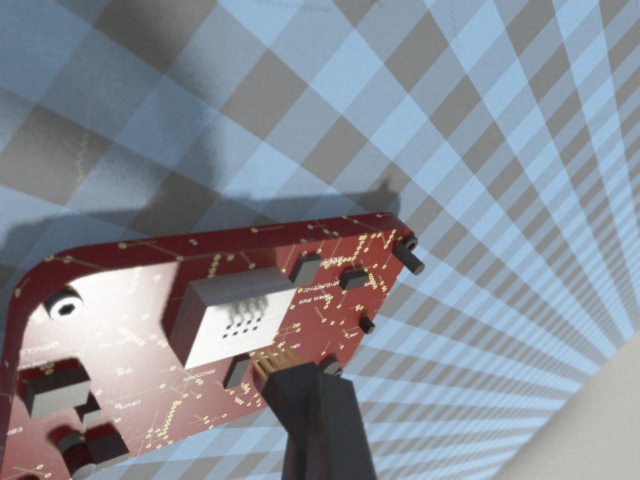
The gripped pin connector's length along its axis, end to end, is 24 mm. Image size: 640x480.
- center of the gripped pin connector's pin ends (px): (269, 354)
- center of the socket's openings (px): (242, 327)
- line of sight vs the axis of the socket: 60°
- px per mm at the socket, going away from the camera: 2.4
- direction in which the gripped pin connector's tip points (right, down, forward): [-0.57, -0.58, 0.58]
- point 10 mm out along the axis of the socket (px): (268, 363)
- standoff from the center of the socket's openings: 6.3 mm
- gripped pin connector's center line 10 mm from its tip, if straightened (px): (297, 390)
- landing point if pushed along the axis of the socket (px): (253, 332)
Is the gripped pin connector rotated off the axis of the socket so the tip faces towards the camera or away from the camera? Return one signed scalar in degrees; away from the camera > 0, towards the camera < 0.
4
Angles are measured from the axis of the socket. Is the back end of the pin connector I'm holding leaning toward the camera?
Yes.
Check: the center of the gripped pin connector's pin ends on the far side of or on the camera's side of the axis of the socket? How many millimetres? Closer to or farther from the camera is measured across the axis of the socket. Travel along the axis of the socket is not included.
far side, 4.7 mm
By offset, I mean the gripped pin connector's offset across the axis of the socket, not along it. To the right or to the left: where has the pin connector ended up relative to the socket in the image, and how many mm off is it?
To the right, 1.3 mm
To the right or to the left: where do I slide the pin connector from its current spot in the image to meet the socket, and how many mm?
To the left, 1.3 mm
